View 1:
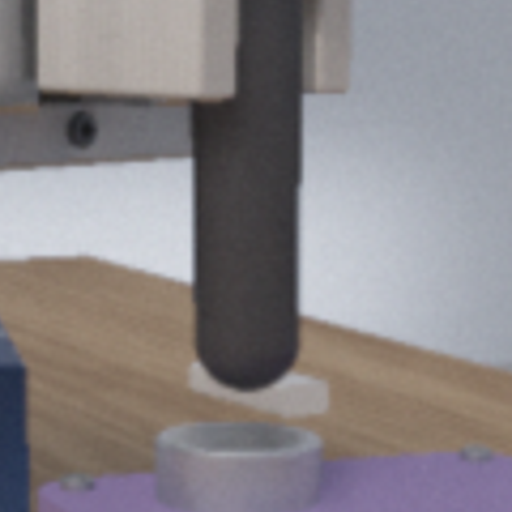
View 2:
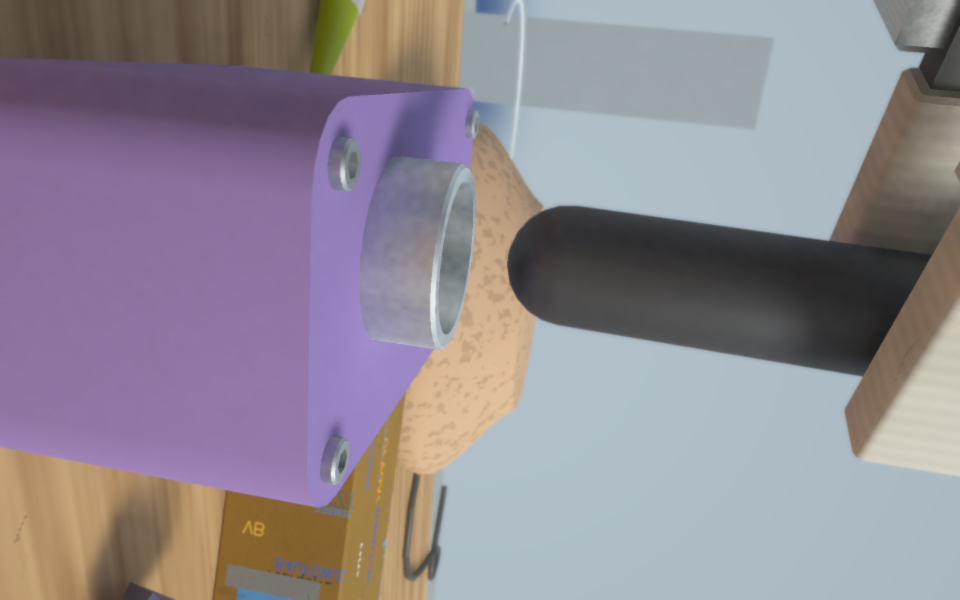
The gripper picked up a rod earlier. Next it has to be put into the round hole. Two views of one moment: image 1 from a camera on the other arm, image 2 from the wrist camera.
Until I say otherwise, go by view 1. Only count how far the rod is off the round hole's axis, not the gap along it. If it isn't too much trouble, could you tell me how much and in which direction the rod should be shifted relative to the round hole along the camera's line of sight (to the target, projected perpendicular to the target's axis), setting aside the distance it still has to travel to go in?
1.1 mm toward the camera
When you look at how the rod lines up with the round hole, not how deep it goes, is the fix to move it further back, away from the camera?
No
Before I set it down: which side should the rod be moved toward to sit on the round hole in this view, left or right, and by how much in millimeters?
Left, 1.0 millimeters
